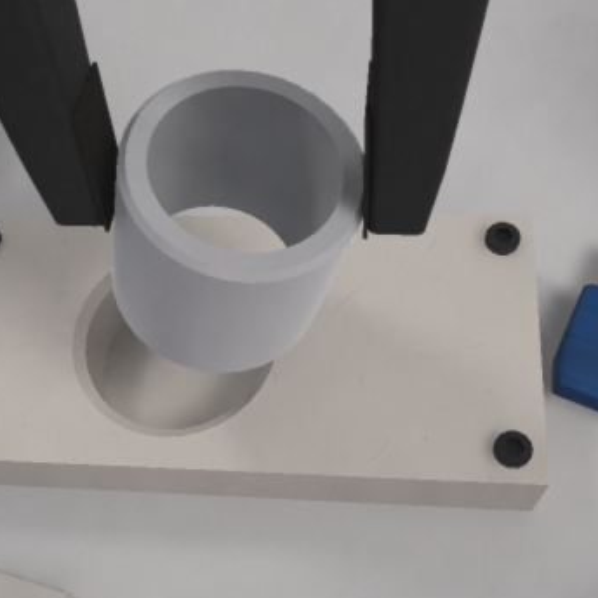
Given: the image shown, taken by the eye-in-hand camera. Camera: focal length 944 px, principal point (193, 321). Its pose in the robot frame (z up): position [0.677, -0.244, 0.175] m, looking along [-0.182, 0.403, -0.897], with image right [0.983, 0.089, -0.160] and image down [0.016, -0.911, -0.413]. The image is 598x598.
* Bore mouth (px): (173, 336)
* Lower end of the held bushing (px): (216, 275)
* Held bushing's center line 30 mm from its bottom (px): (244, 171)
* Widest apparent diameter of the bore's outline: 187 px
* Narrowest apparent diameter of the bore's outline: 168 px
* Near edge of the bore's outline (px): (203, 419)
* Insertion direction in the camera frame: [0.16, 0.41, 0.90]
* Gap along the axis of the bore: 21 mm
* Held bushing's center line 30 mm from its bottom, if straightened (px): (186, 174)
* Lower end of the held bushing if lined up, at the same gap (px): (150, 285)
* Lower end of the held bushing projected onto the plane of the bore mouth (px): (232, 328)

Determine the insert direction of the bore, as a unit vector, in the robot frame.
[0.00, 0.00, -1.00]

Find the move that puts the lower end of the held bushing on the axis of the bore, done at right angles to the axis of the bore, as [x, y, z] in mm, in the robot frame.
[-10.8, -1.9, 0.0]

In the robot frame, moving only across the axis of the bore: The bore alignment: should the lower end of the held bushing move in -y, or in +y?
-y

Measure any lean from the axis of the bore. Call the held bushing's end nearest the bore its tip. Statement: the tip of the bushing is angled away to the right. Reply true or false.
false

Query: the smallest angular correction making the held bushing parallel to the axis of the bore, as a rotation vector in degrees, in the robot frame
[2, -15, 0]
